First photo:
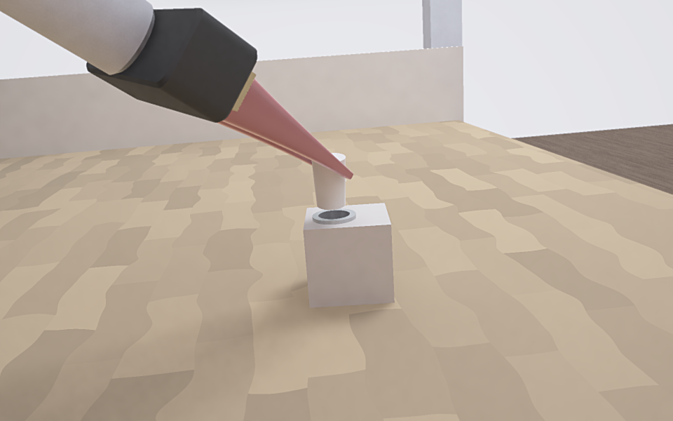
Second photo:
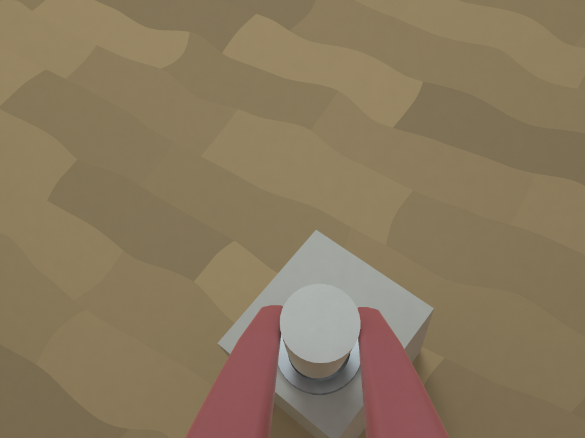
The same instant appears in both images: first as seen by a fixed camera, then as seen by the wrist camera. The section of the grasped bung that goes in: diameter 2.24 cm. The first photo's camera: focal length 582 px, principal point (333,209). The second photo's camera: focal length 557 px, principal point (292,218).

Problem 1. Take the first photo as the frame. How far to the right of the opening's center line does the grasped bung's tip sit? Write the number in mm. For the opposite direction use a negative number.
-1.6
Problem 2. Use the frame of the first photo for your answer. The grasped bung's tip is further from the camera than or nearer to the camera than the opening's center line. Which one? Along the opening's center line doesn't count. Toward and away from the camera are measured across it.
nearer
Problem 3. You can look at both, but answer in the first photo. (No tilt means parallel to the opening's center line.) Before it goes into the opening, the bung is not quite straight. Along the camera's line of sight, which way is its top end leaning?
Toward the camera
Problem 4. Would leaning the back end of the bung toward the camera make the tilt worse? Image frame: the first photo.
Yes
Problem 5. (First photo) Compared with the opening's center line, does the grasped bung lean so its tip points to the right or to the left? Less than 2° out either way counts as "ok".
ok
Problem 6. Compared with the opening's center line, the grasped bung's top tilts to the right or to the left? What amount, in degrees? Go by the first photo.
right, 1°
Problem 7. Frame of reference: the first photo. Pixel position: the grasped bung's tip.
(331,204)
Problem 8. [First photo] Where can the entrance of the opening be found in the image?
(334,214)
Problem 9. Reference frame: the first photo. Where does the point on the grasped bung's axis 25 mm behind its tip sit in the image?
(329,171)
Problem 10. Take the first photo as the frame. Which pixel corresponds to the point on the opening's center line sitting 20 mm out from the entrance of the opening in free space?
(332,187)
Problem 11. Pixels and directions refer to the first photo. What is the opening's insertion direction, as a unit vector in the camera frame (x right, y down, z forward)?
[0.07, 0.96, 0.27]
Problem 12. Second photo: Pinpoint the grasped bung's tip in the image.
(317,348)
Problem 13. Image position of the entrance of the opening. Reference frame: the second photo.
(318,348)
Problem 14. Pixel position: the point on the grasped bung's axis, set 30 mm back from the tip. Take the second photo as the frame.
(319,326)
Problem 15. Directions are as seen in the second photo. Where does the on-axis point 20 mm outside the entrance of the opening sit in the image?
(314,332)
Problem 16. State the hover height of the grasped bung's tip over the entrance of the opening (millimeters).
7.9 mm
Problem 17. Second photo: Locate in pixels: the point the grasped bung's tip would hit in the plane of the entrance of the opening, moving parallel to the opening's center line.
(318,354)
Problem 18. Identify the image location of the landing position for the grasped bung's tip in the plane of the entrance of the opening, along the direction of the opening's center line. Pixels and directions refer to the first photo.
(331,215)
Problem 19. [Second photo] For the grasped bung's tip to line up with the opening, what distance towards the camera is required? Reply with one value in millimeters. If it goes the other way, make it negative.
-1.9
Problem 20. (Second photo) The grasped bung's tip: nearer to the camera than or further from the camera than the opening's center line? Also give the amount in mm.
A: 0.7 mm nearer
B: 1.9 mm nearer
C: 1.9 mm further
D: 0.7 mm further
B
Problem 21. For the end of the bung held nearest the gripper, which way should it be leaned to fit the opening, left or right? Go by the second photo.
left
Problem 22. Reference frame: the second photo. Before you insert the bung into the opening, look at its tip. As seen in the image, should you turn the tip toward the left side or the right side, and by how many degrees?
The right side, 5 degrees
